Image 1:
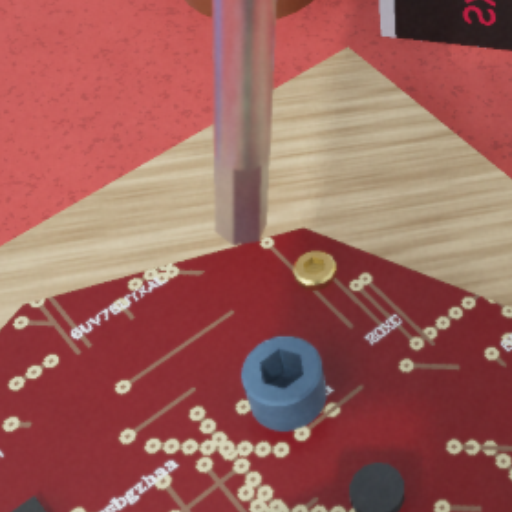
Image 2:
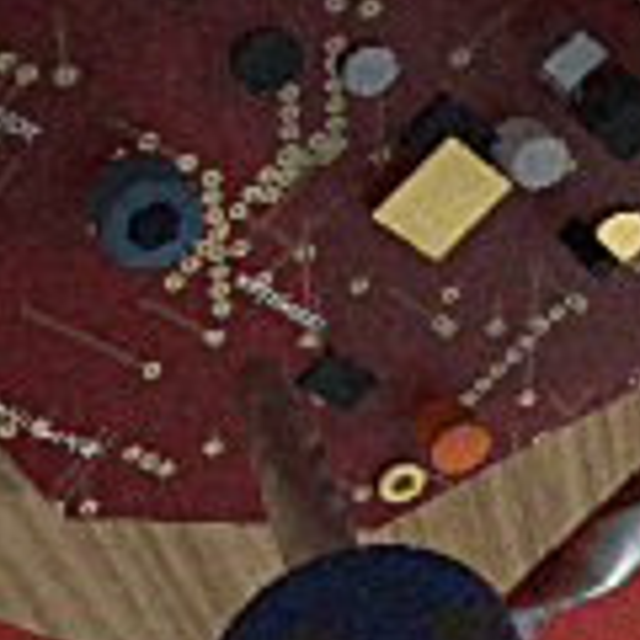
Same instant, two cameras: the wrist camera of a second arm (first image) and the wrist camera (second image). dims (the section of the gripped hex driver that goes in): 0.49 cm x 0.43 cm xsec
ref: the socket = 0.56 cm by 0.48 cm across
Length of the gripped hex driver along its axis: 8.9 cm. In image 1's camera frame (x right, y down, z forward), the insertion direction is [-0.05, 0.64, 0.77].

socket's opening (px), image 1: (281, 368)
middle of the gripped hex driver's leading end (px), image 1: (241, 229)
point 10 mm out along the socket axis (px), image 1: (270, 324)
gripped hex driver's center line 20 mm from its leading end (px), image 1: (243, 60)
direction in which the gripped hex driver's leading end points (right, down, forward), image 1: [-0.18, 0.73, 0.66]
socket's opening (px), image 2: (154, 226)
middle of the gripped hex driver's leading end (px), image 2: (259, 380)
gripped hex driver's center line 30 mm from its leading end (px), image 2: (330, 580)
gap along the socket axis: 0.0290 m
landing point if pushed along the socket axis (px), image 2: (166, 225)
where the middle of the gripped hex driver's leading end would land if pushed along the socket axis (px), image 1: (278, 377)

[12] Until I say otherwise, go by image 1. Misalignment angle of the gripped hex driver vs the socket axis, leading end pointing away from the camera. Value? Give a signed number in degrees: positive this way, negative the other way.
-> -5

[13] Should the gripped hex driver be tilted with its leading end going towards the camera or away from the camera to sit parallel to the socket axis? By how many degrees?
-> away, 5 degrees

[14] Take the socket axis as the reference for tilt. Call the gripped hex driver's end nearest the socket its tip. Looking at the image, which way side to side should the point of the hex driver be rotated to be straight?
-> Right

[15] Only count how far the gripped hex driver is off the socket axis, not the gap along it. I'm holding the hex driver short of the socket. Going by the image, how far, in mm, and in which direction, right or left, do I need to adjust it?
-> 0.6 mm, right

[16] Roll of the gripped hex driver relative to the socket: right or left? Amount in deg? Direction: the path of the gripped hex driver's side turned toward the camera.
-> left, 23 degrees

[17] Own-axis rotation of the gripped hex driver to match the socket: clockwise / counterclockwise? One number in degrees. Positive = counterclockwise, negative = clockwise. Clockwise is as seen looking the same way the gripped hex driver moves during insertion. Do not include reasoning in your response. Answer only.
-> 23

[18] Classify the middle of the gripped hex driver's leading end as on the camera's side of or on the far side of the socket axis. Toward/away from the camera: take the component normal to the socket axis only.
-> camera's side

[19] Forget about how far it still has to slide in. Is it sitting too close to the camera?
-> Yes
